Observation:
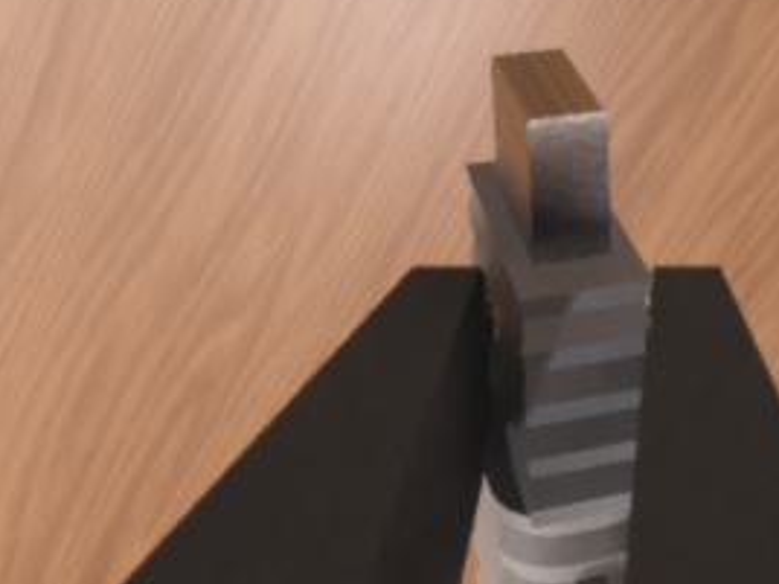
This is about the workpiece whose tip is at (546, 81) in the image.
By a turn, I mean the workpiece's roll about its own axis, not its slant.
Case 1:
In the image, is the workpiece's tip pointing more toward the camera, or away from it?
toward
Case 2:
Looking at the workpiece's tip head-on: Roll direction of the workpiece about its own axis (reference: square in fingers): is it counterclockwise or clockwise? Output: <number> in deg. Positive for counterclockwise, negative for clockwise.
18
